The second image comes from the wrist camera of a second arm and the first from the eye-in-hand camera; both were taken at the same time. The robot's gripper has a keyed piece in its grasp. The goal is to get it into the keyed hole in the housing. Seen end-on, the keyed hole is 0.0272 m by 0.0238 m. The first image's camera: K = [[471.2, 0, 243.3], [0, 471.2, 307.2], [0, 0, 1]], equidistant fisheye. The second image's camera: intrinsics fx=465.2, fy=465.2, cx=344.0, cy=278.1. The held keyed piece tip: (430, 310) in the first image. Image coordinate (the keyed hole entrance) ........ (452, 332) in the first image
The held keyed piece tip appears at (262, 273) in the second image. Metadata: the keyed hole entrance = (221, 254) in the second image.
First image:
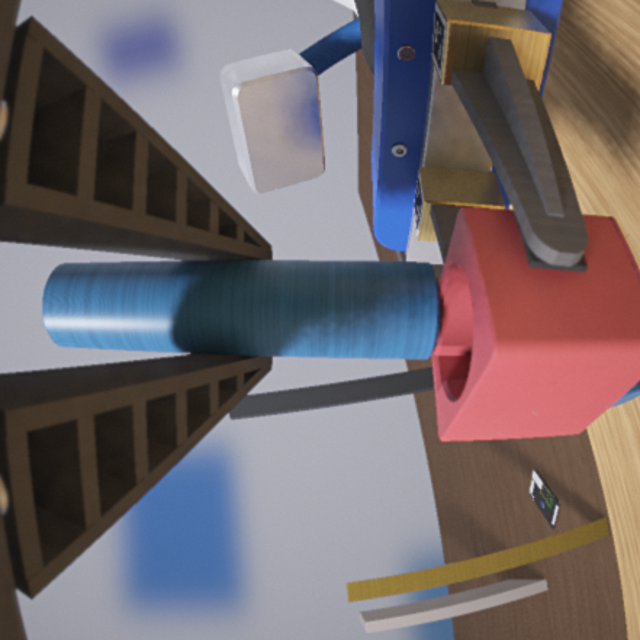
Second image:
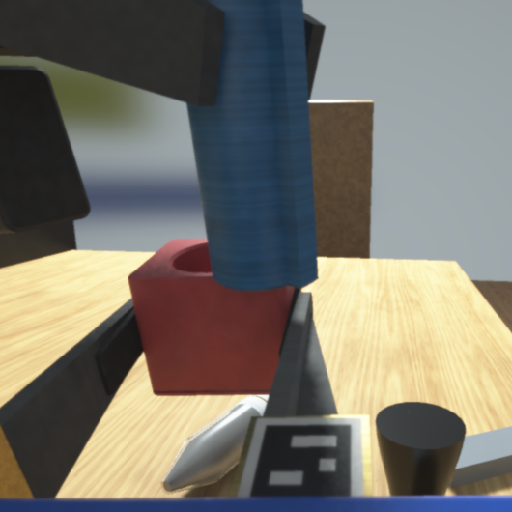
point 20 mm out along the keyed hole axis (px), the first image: (345, 332)
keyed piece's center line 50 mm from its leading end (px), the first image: (208, 307)
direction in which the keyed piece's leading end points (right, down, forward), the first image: [0.98, 0.01, -0.18]
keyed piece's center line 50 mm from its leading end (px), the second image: (235, 21)
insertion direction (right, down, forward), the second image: [0.03, 0.92, 0.38]
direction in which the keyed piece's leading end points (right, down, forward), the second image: [0.03, 0.92, 0.39]
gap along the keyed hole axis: 0.2 mm
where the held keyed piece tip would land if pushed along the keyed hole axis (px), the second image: (262, 274)
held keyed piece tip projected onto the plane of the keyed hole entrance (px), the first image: (431, 310)

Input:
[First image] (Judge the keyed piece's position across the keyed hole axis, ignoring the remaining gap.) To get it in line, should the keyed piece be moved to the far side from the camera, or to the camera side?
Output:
To the camera side, 18.7 mm.

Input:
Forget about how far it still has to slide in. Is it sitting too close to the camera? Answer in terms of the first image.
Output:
No

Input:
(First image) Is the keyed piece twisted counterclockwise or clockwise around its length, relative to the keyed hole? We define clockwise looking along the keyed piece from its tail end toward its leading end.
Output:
clockwise

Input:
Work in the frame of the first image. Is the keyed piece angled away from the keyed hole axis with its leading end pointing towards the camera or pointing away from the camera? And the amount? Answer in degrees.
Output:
0°

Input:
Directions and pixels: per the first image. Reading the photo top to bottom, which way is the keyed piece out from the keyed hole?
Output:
Toward the top
